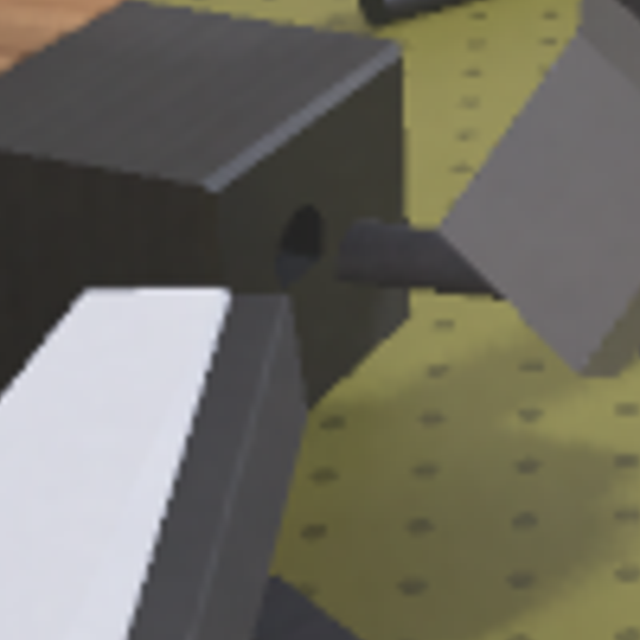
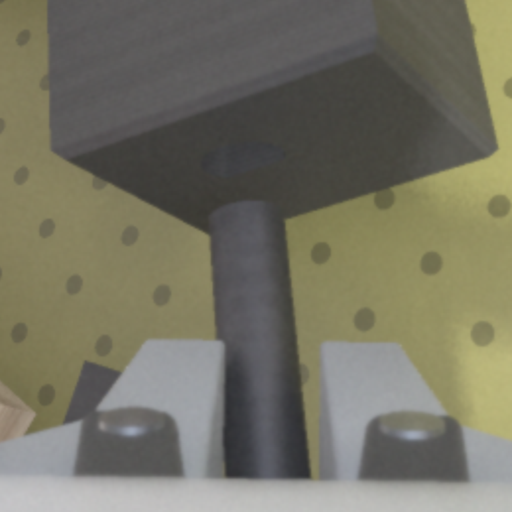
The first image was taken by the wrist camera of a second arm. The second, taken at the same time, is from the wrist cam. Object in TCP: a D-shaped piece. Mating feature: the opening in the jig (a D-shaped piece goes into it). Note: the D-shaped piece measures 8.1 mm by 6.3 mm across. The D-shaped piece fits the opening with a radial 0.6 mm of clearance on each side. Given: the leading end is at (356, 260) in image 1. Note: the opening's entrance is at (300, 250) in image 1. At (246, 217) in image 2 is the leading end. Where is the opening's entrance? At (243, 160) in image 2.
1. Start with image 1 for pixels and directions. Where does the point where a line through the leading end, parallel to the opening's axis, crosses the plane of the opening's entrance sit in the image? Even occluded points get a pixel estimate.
(299, 250)

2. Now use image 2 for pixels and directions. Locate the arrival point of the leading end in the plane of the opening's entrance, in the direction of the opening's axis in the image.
(240, 160)

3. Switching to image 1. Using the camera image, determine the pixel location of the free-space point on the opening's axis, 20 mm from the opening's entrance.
(477, 282)

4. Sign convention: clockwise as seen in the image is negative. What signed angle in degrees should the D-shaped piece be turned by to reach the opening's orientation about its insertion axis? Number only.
29

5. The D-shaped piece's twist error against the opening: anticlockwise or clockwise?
The twist error is clockwise.

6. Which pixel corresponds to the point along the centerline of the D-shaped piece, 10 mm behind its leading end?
(445, 270)

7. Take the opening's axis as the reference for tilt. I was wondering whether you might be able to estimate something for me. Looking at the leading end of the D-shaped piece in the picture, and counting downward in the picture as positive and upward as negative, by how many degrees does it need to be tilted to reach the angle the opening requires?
-4°

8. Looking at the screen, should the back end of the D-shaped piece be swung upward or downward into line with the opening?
downward

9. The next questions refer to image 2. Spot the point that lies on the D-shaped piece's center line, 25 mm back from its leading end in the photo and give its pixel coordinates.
(266, 460)

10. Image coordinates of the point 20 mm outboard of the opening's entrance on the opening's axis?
(262, 343)
